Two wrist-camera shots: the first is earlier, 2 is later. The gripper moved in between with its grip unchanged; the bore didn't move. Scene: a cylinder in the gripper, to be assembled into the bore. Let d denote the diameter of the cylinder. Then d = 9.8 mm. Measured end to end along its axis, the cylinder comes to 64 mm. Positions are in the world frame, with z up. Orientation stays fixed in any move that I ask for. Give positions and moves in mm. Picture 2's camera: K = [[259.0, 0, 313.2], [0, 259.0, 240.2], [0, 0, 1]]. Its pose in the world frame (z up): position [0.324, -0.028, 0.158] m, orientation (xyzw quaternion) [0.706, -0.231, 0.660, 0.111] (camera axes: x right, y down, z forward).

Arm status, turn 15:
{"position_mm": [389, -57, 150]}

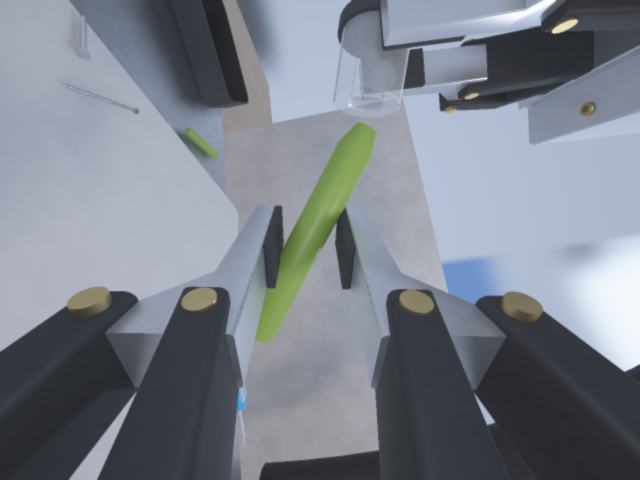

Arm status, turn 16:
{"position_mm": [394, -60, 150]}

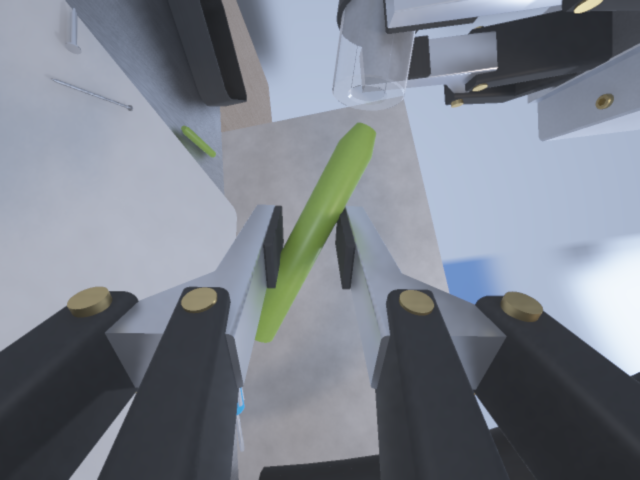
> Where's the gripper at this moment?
[394, -60, 150]
